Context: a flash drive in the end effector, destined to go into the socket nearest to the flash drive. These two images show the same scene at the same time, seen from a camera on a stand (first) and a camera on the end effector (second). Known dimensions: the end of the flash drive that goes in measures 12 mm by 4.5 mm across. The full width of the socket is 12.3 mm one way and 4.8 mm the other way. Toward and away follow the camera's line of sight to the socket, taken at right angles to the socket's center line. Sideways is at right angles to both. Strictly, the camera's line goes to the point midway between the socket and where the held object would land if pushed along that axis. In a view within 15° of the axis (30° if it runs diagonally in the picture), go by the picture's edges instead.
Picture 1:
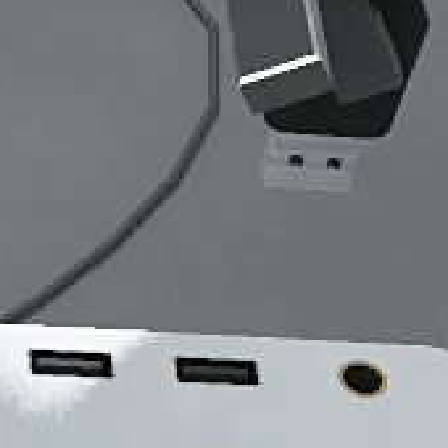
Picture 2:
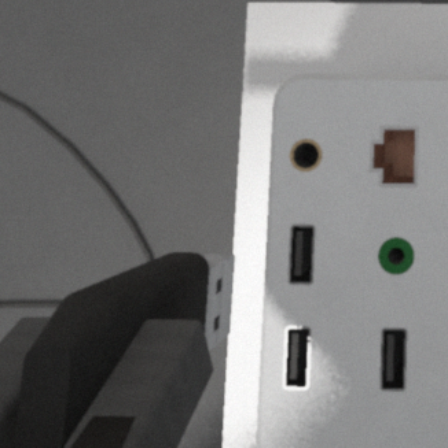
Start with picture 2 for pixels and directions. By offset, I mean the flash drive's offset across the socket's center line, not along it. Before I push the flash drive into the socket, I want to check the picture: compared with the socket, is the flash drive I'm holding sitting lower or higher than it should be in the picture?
higher
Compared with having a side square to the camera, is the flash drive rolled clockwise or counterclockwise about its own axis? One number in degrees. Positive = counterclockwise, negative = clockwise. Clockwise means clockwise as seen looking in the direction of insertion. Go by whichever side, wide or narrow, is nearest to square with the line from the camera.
-33.0
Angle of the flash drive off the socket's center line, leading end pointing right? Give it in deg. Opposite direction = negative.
-0.1
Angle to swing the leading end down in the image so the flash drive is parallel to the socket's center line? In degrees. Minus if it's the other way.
-1.4
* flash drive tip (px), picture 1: (302, 178)
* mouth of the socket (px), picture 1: (216, 371)
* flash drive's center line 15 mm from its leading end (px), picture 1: (329, 102)
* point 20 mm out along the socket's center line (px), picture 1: (244, 282)
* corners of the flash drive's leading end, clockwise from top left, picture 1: (258, 164), (343, 170), (347, 193), (262, 187)
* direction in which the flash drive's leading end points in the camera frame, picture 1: [-0.05, 0.66, 0.75]
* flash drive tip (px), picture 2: (219, 293)
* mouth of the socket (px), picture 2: (301, 254)
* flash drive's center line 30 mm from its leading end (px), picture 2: (96, 371)
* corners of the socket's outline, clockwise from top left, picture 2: (292, 226), (313, 226), (311, 283), (289, 282)
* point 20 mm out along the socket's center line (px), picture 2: (269, 279)
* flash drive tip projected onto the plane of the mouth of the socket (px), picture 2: (301, 237)
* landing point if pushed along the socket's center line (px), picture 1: (241, 371)
